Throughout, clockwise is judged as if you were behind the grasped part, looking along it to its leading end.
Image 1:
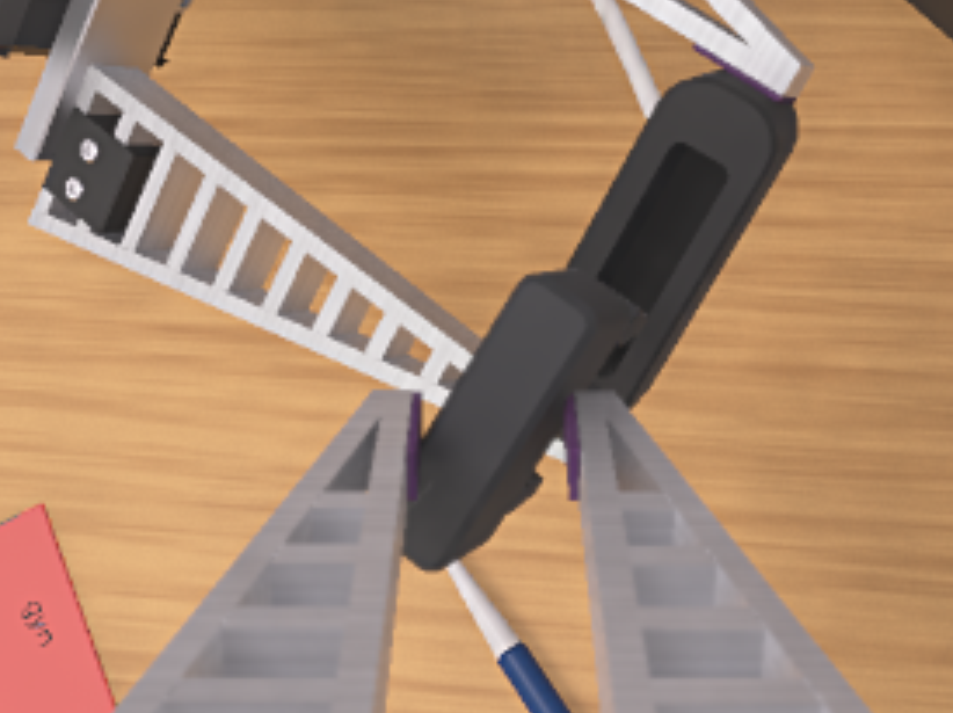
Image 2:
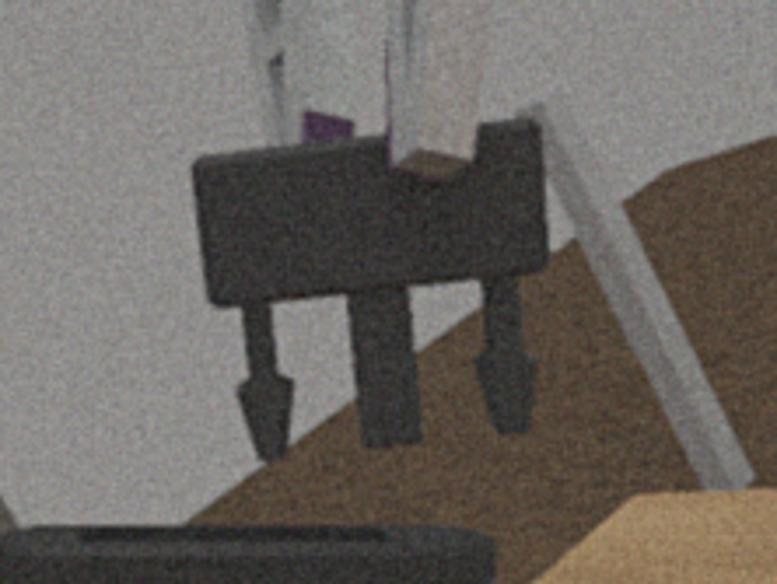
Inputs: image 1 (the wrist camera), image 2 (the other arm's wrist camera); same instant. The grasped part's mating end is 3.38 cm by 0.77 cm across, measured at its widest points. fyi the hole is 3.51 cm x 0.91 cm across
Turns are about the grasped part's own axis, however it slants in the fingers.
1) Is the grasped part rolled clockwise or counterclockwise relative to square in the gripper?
Clockwise
